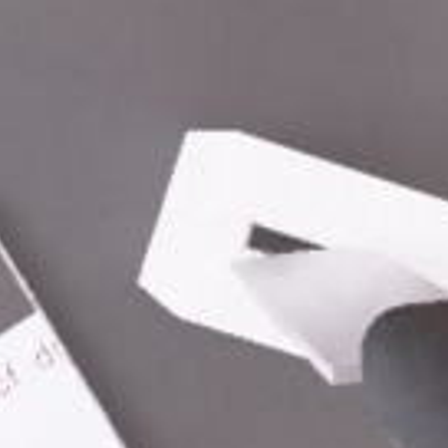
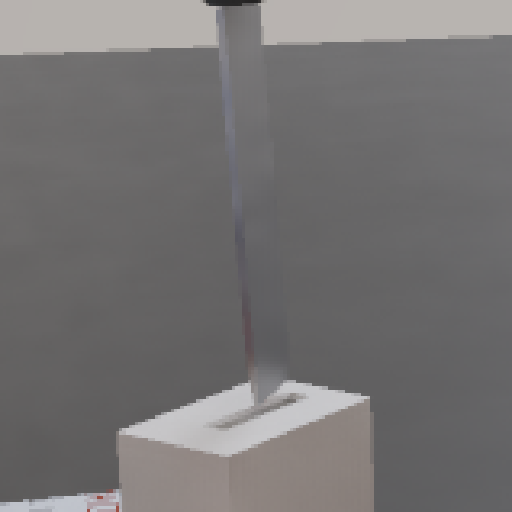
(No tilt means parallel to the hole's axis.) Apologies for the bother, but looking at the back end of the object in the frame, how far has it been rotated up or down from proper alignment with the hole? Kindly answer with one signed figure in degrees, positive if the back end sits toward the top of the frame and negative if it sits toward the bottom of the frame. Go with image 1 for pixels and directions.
-3°
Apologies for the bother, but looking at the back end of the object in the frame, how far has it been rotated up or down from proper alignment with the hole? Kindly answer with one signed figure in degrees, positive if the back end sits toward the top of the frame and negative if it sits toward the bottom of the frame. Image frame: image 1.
-3°
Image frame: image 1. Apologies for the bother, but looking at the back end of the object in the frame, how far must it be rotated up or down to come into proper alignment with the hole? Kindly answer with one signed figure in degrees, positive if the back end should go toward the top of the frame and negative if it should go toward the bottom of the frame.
+3°
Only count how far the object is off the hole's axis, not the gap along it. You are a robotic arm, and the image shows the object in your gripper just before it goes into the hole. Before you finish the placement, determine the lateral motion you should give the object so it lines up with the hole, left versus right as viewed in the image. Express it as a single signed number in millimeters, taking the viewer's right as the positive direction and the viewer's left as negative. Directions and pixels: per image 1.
+5.0 mm
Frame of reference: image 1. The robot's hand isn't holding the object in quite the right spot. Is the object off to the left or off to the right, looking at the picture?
It's off to the left.
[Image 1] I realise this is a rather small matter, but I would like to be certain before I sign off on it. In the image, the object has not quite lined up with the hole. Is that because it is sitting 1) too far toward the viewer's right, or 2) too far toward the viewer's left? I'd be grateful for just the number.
2
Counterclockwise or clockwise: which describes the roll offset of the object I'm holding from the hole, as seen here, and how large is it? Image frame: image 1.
Counterclockwise, 24°.
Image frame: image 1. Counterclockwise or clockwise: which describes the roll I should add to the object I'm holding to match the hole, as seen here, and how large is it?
Clockwise, 24°.
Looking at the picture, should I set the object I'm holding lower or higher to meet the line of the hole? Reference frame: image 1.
lower
